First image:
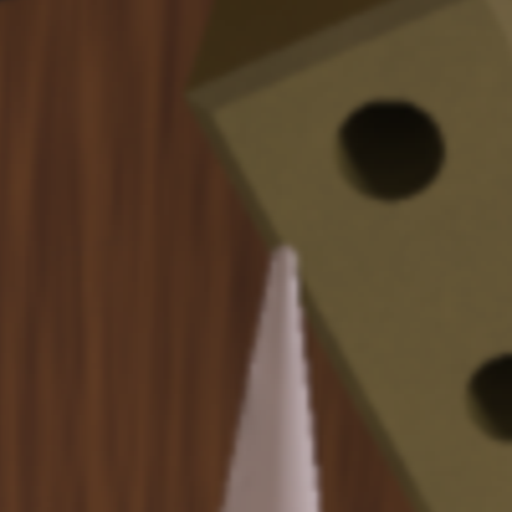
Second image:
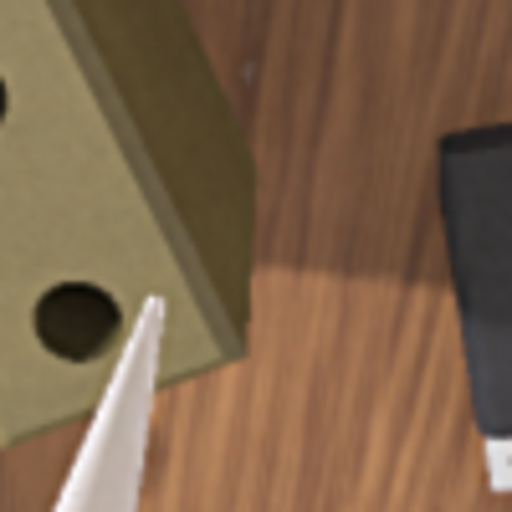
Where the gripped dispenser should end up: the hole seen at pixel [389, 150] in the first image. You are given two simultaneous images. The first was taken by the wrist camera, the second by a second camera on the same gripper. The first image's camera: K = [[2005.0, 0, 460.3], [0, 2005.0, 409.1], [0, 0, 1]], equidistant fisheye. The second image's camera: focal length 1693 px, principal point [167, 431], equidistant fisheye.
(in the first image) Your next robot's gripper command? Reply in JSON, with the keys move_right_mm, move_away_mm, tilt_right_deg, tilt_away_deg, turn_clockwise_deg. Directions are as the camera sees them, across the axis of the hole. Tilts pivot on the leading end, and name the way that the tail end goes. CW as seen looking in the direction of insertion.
{"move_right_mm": 7.3, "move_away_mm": -6.6, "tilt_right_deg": -3, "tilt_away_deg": 0, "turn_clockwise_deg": 0}
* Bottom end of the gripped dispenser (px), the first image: [283, 255]
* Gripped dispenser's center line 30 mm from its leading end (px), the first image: [273, 455]
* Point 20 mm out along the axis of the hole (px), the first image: [383, 258]
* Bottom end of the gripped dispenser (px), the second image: [155, 303]
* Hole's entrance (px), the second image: [78, 322]
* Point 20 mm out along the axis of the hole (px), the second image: [51, 423]
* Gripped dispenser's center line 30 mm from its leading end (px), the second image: [107, 473]
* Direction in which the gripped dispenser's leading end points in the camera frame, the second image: [0.11, -0.49, 0.86]
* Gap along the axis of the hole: 7 mm
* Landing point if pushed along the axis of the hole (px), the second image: [161, 270]
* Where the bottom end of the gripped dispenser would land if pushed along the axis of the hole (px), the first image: [289, 217]
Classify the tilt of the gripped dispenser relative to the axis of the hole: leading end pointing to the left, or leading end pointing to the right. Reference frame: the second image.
Right
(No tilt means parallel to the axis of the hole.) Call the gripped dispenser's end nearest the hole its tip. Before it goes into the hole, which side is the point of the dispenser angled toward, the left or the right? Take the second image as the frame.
It's angled toward the right.
